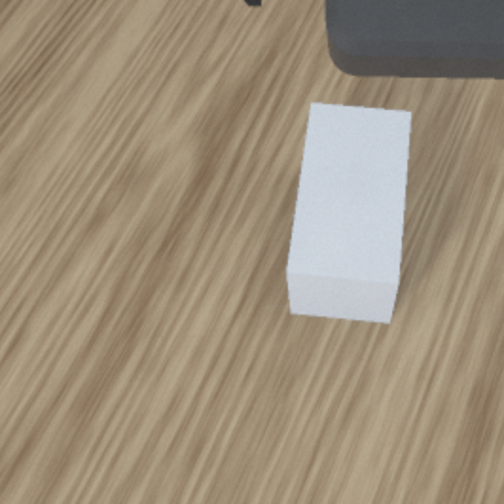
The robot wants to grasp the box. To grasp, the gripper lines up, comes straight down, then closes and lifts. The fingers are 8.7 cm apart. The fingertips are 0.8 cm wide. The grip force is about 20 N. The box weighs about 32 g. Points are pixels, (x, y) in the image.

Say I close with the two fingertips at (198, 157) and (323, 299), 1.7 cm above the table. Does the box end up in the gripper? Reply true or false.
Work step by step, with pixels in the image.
Way in: a finger hits the box at (335, 274).
Answer: false
